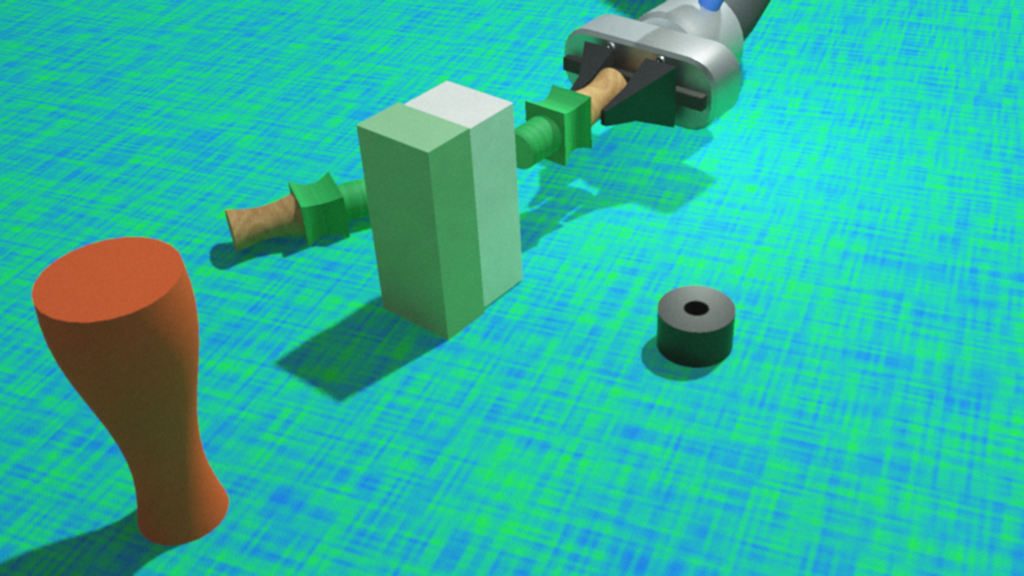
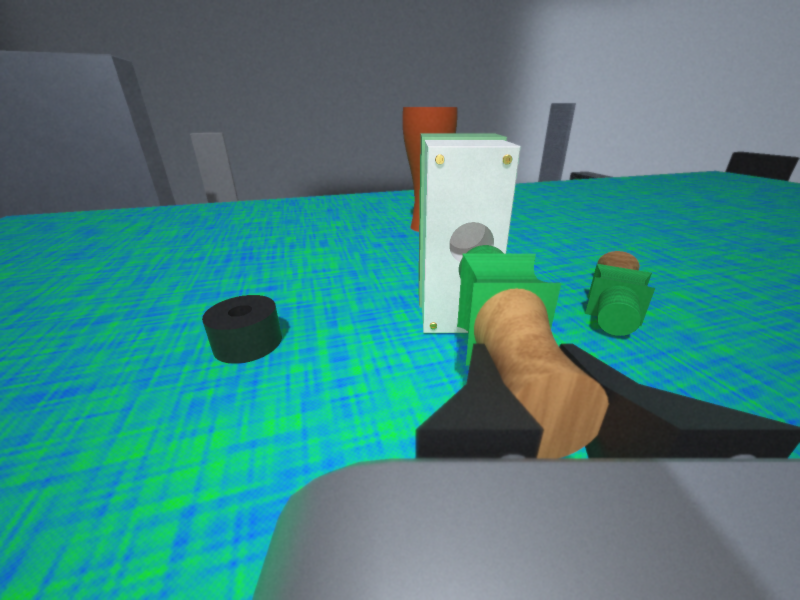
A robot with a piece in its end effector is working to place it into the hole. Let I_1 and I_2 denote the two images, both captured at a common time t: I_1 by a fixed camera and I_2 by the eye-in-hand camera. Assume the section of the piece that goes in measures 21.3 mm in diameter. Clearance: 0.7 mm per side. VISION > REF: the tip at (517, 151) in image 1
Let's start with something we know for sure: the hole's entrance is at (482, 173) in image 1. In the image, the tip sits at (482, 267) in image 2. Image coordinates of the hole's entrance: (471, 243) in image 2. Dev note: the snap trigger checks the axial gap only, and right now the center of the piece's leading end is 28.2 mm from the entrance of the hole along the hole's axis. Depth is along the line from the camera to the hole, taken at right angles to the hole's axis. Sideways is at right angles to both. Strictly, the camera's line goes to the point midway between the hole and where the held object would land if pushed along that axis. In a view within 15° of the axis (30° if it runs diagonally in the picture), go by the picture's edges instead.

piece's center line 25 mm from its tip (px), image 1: (547, 132)
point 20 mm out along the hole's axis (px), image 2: (478, 259)
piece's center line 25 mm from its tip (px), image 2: (495, 294)
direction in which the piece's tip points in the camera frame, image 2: [0.00, -0.46, 0.89]
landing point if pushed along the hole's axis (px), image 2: (472, 244)
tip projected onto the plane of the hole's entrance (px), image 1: (481, 174)
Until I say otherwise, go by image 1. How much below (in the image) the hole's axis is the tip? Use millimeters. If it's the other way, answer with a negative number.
0
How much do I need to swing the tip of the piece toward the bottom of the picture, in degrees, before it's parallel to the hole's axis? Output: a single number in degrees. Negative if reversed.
0
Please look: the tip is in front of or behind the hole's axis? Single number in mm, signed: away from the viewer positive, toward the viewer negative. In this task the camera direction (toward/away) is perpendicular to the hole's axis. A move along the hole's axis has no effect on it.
1
